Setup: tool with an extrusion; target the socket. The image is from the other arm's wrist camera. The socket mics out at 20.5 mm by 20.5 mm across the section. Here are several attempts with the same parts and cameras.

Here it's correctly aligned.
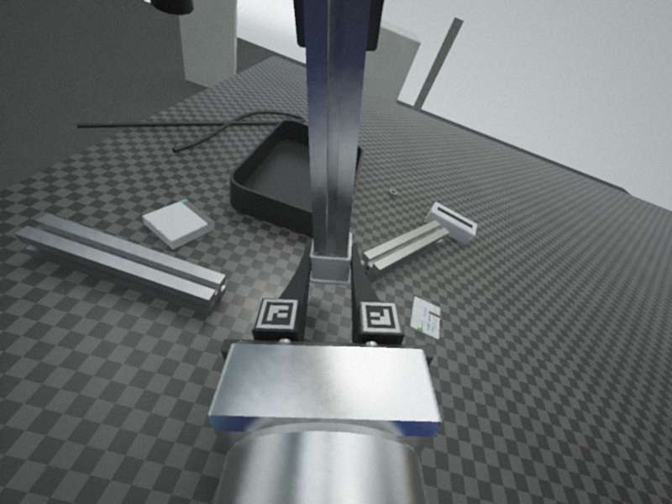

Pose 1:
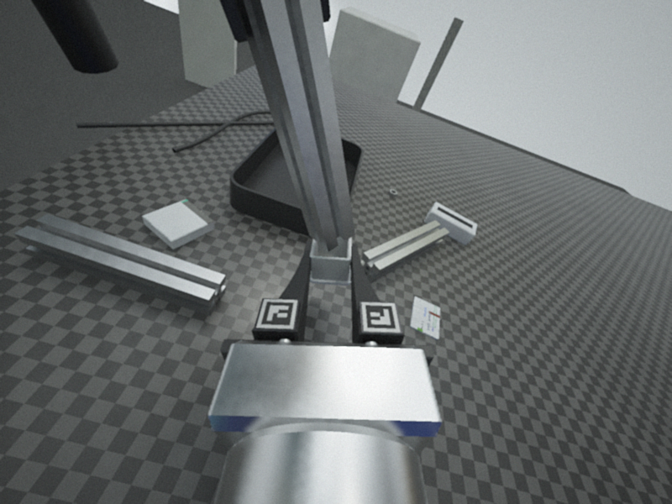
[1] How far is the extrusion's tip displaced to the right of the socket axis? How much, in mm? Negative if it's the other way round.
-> 0

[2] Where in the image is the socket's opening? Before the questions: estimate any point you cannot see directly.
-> (331, 244)

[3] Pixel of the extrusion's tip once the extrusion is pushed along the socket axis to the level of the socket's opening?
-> (331, 244)

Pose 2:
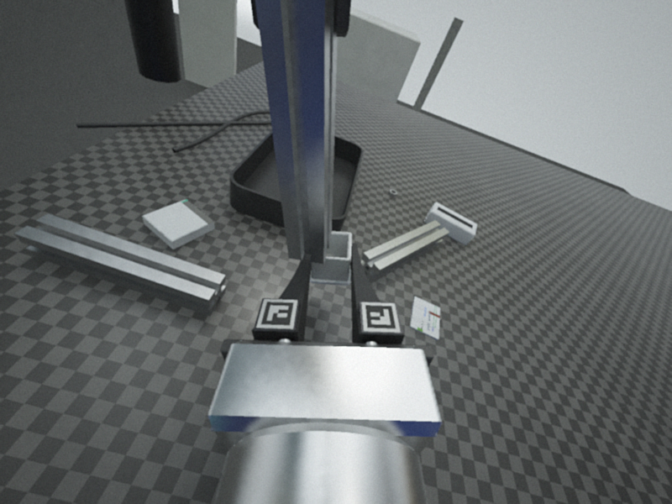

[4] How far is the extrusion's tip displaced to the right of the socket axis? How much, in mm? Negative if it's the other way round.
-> -13

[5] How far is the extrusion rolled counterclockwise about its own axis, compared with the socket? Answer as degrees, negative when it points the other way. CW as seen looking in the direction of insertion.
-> -7

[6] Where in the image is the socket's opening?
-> (331, 244)

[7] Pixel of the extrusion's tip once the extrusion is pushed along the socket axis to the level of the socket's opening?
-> (311, 256)

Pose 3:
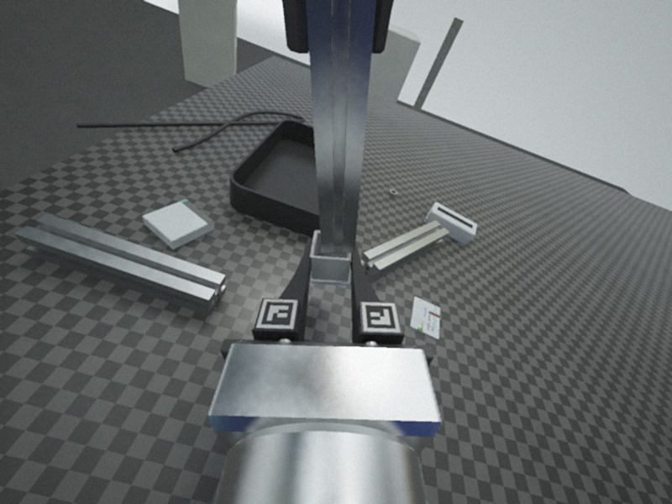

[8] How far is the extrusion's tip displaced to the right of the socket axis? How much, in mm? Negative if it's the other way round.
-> 4

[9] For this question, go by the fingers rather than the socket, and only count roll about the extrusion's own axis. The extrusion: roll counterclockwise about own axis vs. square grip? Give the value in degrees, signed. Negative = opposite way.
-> -27

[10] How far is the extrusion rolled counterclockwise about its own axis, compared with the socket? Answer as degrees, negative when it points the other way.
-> 4

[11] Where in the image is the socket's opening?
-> (331, 244)

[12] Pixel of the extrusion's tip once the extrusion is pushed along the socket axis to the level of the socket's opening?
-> (338, 242)

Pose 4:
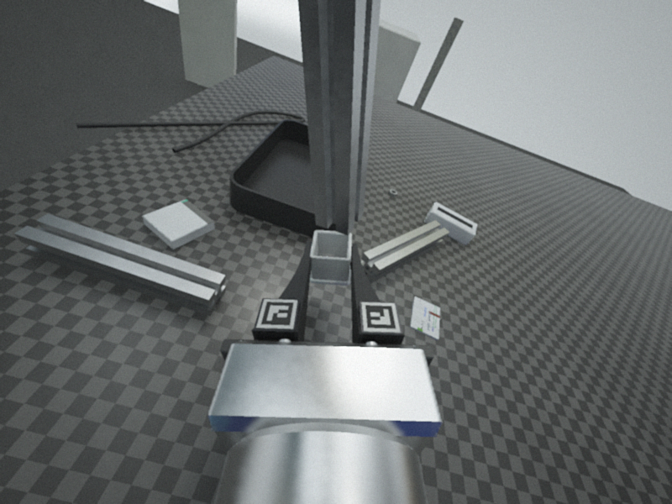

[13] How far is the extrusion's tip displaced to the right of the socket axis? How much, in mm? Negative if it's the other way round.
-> 4

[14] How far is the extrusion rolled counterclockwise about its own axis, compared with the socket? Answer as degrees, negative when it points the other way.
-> -24

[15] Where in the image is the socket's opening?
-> (331, 244)

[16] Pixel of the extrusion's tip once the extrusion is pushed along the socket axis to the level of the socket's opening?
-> (338, 244)

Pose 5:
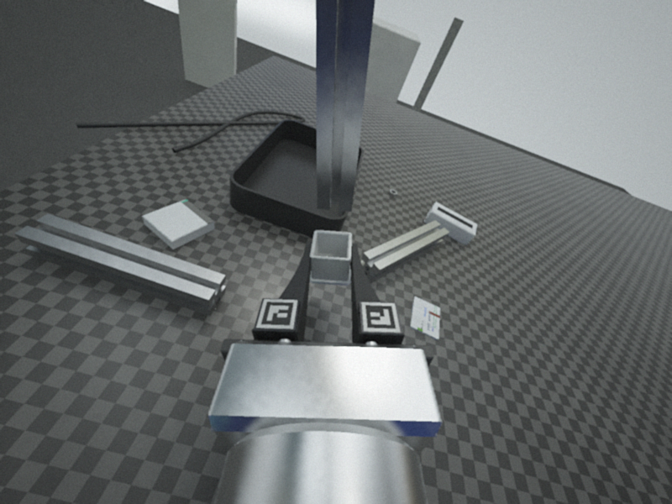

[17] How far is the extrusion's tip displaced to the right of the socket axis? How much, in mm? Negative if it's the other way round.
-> 1

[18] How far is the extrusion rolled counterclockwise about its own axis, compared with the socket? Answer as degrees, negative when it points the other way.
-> 0

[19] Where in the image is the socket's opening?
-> (331, 244)

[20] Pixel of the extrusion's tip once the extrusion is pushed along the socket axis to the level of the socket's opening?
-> (334, 228)
